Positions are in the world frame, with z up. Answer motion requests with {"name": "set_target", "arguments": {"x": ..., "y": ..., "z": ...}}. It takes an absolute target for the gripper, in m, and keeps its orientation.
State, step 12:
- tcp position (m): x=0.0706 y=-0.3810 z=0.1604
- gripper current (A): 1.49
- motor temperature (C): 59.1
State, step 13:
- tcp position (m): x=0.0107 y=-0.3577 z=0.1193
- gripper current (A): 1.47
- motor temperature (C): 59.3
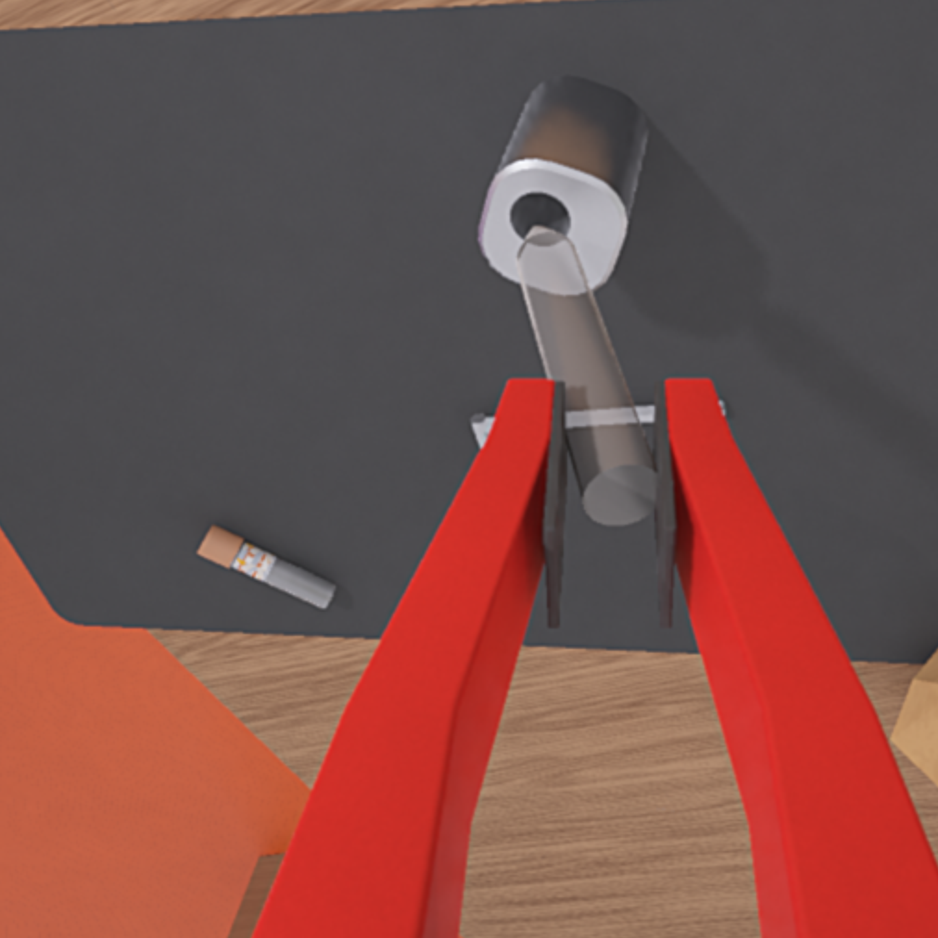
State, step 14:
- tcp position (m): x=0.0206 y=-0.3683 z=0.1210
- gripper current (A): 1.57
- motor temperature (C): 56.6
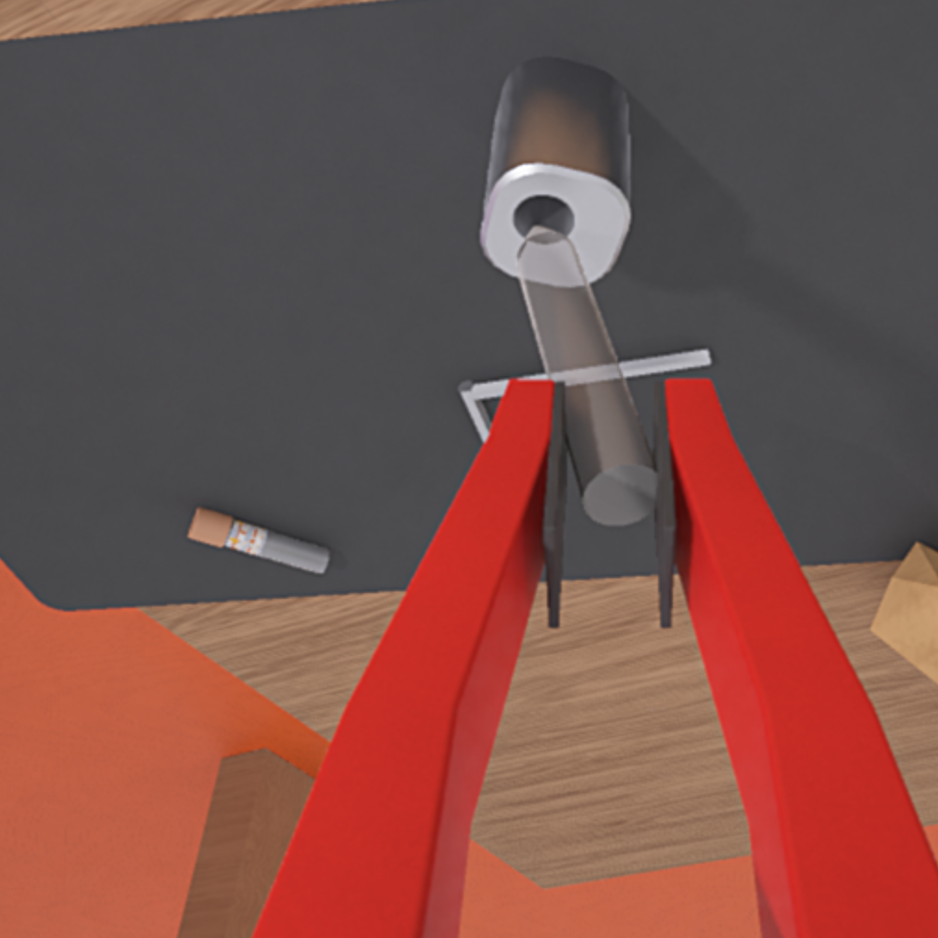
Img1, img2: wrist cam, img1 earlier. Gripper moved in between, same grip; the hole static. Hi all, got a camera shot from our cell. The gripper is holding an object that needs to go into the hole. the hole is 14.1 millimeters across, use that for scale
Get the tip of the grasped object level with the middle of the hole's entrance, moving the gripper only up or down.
{"name": "set_target", "arguments": {"x": 0.0206, "y": -0.3683, "z": 0.1102}}
